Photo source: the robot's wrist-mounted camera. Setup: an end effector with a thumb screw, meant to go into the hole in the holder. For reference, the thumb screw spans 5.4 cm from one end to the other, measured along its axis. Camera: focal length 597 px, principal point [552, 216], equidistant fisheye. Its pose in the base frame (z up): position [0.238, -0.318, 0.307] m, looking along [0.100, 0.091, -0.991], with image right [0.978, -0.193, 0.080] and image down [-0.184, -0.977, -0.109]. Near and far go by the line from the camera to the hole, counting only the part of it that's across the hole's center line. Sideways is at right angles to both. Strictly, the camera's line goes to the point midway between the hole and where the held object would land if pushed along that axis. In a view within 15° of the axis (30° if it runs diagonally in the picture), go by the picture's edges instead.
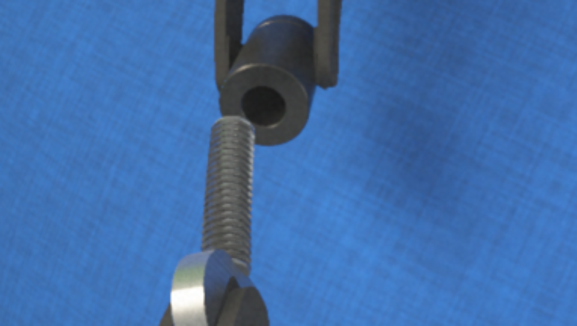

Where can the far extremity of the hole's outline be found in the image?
[256, 125]
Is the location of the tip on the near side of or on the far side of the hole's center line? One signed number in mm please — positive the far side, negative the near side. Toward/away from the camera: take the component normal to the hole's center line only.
0
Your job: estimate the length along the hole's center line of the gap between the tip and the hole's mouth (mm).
13
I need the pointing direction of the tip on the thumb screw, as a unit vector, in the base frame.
[-0.03, 0.92, -0.39]
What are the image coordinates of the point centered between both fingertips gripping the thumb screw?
[225, 303]
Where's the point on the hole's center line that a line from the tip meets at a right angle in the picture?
[251, 139]
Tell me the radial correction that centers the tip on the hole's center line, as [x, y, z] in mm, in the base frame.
[3.2, -2.2, -2.5]
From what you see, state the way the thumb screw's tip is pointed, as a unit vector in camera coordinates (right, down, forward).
[-0.24, -0.85, 0.47]
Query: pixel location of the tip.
[232, 130]
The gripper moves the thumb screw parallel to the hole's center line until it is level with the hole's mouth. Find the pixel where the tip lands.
[246, 98]
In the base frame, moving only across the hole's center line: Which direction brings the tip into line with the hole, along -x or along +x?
+x
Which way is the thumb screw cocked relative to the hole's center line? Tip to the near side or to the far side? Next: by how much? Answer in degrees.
13 degrees to the near side
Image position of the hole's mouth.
[263, 107]
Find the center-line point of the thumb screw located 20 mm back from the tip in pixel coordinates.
[227, 210]
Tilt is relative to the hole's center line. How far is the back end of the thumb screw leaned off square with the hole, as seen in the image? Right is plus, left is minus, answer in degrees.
13°
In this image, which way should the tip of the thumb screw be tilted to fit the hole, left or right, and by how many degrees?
Right, 13 degrees
